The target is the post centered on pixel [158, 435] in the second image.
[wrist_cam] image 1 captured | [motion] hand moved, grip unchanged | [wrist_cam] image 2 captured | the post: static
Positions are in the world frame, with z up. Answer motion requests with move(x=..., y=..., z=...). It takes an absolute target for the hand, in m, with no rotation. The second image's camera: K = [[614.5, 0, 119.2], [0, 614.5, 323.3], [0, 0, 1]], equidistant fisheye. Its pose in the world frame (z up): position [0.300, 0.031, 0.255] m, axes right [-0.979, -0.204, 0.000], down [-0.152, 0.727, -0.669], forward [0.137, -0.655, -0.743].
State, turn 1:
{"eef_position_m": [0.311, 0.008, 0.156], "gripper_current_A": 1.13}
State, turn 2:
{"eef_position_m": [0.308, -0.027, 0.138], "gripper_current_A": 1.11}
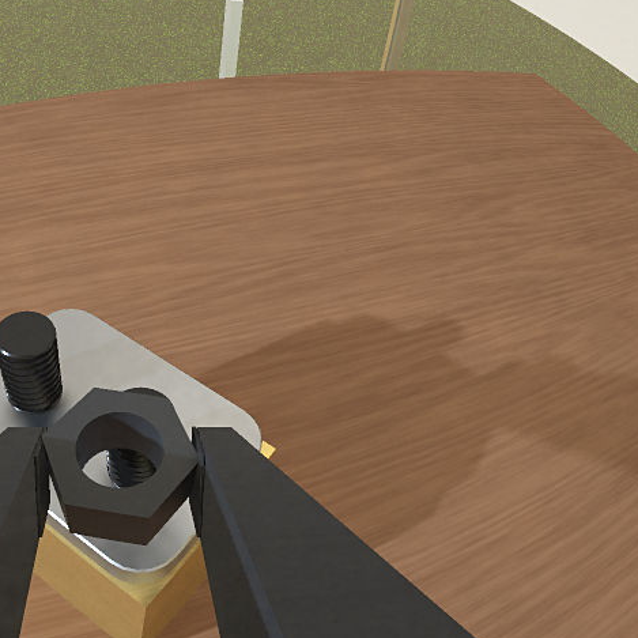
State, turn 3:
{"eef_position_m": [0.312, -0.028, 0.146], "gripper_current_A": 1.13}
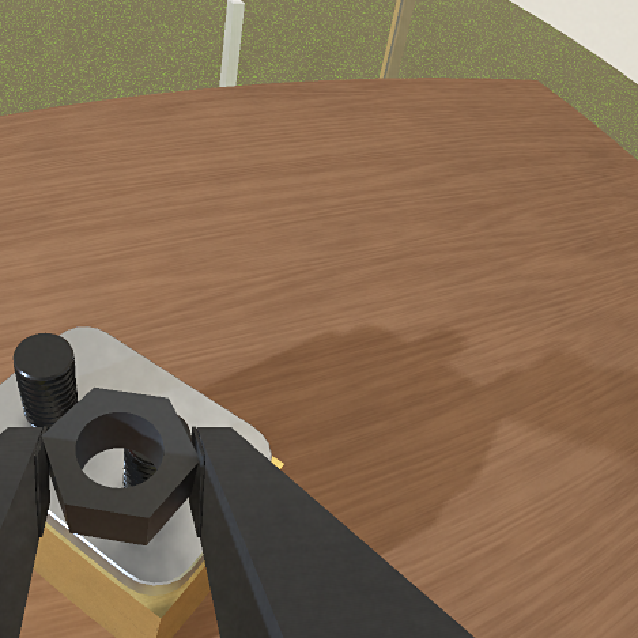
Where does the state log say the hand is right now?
[0.312, -0.028, 0.146]

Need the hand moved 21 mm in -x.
move(x=0.291, y=-0.028, z=0.146)

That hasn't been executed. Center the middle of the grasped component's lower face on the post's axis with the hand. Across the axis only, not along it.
move(x=0.307, y=-0.046, z=0.146)
